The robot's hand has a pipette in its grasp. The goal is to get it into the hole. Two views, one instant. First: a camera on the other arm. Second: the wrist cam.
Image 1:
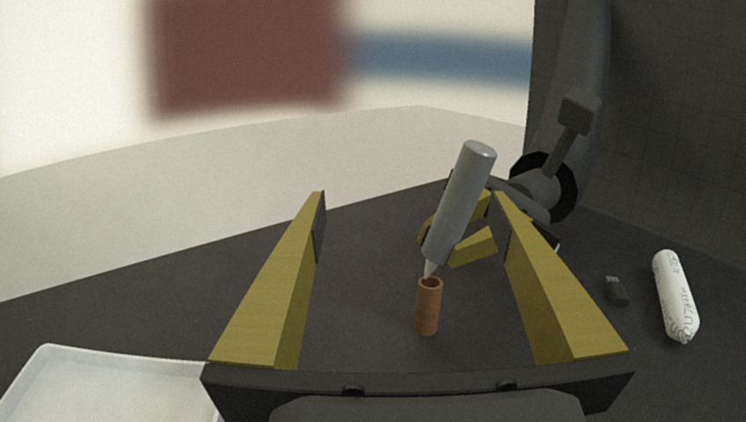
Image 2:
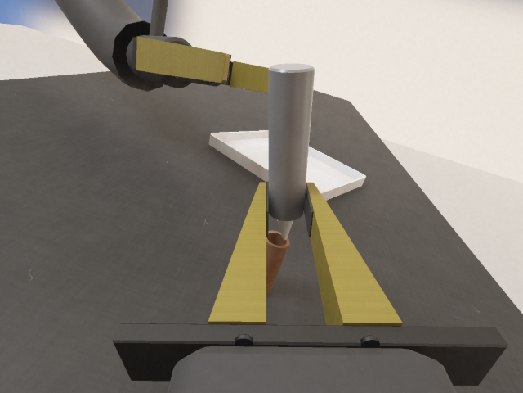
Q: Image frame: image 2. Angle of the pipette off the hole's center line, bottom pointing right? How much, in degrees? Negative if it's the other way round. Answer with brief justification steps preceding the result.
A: Bottom at (284, 238)
50 mm back along its center line: (287, 163)
If it were straight, that would be at (313, 164)
The difference has a component of 24.0 px left
At about 1.93 px/mm, that's 24.0 / 1.93 = 12.4 mm
Its rear end leans asin(12.4 / 50) = 14° that way, so its bottom points right
So: 14
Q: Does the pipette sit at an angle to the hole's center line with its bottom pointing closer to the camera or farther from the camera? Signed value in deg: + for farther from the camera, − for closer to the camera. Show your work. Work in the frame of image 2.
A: If it were straight, the pipette would be seen about 57° from end-on
It's seen about 50° from end-on
Its rear end leans 57 - 50 = 7° closer to the camera, so its bottom points farther from the camera
So: 7
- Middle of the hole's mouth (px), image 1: (430, 282)
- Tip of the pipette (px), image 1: (425, 277)
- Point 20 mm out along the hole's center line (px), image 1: (433, 255)
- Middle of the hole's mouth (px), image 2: (276, 239)
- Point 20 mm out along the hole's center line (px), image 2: (286, 211)
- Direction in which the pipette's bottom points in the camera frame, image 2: [0.01, 0.85, 0.53]
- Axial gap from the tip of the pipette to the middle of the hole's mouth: 1.5 mm
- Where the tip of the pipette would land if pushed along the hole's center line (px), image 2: (283, 240)
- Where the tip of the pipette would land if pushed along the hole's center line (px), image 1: (425, 279)
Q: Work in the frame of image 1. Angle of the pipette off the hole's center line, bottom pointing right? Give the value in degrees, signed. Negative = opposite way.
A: -15
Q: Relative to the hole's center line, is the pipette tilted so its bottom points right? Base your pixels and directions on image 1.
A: No
